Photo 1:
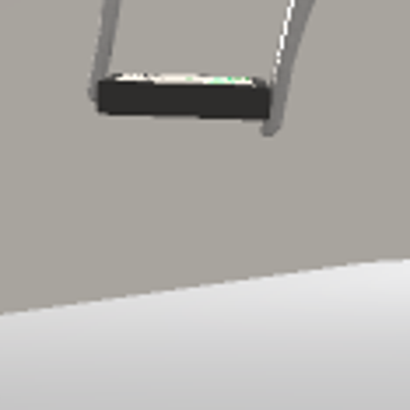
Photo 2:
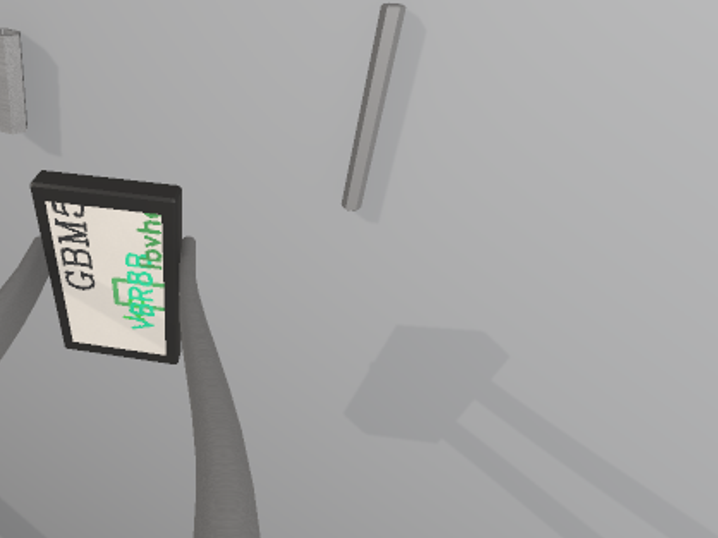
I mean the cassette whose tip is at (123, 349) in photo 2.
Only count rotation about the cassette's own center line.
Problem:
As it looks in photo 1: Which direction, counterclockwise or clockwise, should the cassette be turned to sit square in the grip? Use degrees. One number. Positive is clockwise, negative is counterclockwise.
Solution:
9

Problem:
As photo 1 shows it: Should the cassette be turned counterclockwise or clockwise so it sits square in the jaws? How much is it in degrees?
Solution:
9 degrees clockwise

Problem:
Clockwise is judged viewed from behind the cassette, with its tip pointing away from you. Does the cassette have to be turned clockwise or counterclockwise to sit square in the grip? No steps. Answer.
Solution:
Counterclockwise

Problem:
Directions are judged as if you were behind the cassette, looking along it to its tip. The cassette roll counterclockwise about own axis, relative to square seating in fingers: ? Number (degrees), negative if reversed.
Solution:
-9
